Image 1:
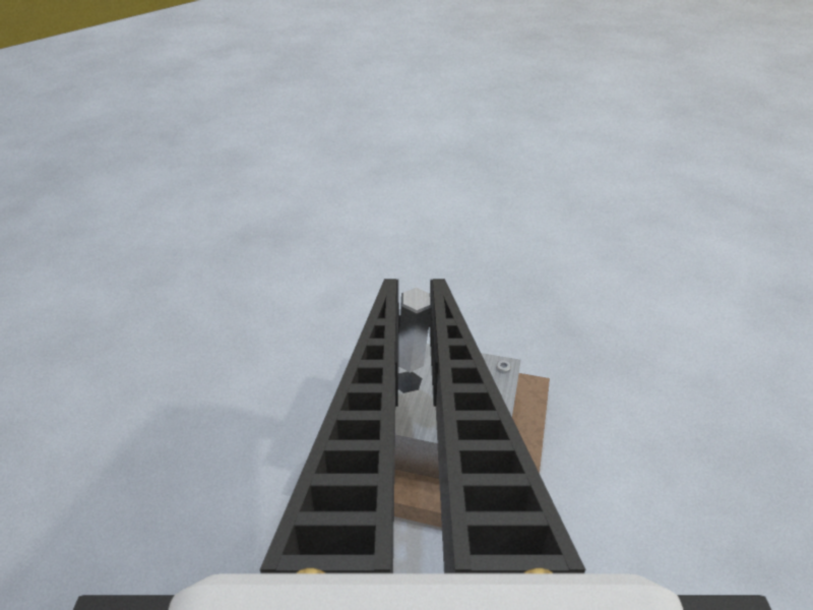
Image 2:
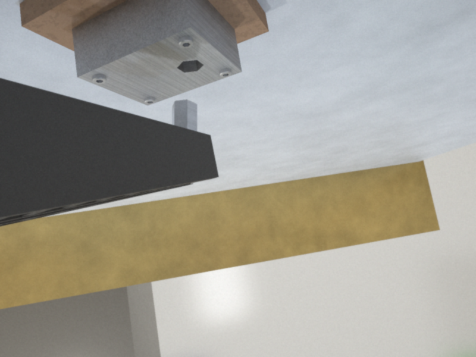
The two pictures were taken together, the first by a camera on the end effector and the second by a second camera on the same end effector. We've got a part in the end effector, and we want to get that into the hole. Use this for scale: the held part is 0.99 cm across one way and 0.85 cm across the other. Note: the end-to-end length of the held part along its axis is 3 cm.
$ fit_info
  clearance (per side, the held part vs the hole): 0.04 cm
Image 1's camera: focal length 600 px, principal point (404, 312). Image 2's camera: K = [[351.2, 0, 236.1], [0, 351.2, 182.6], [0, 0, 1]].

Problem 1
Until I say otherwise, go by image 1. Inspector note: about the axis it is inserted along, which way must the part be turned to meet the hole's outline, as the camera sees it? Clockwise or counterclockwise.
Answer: clockwise
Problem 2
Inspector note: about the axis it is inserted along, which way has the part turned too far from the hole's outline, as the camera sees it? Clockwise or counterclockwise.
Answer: counterclockwise
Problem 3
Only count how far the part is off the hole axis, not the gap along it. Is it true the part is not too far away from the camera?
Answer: Yes
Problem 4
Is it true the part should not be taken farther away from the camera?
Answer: No
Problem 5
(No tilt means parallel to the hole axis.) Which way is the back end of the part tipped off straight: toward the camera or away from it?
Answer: The back end is tipped toward the camera.
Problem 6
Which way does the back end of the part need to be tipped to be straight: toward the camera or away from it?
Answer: The back end needs to be tipped away from the camera.
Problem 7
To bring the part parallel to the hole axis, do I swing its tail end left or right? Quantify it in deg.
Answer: left, 4°
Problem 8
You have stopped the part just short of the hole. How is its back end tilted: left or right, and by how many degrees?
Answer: Right, 4°
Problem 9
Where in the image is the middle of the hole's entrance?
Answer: (407, 381)
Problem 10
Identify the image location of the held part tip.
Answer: (409, 360)
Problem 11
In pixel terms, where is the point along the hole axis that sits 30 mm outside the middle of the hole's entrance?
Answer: (405, 317)
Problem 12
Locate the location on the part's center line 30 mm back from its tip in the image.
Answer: (416, 298)
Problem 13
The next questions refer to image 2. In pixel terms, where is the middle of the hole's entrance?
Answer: (190, 66)
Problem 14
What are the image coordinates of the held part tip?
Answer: (184, 103)
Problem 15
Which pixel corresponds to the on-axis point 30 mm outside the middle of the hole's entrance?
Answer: (201, 139)
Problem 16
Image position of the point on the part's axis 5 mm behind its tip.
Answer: (184, 116)
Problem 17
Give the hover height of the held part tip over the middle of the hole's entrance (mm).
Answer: 16.3 mm
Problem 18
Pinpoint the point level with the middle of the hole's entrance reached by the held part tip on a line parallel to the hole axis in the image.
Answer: (178, 63)
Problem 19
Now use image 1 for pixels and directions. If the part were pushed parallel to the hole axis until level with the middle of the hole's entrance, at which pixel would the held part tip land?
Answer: (410, 393)
